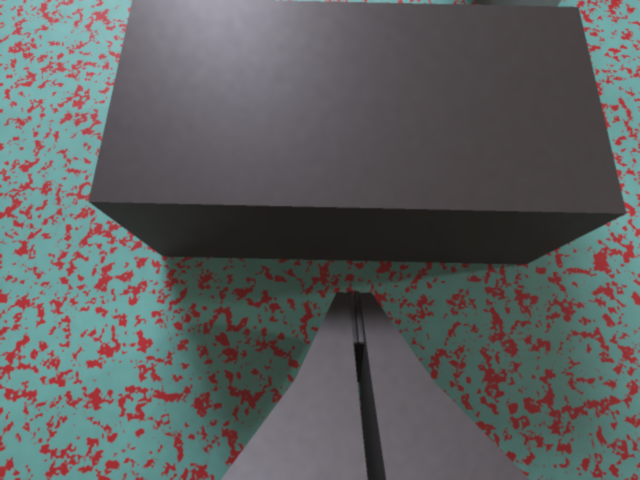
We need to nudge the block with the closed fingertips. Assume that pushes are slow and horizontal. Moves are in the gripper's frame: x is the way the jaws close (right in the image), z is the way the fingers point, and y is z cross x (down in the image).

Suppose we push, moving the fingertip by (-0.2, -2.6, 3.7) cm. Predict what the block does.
It slides along with almost no turn.
